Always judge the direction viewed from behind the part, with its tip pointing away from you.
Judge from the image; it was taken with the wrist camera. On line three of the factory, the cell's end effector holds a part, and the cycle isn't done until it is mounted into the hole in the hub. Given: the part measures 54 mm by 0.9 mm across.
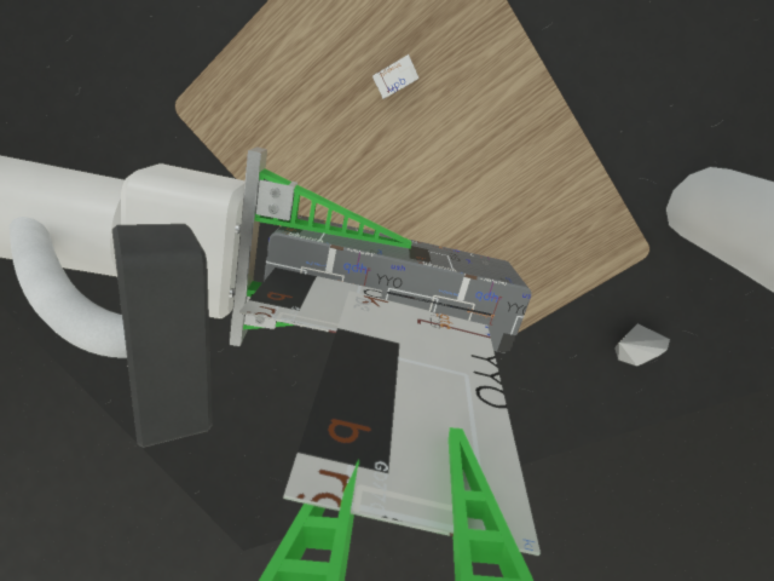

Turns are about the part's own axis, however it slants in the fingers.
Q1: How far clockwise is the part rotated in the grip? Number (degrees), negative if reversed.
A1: 13.0
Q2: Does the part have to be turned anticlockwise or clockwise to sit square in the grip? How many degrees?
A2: 13.0° anticlockwise
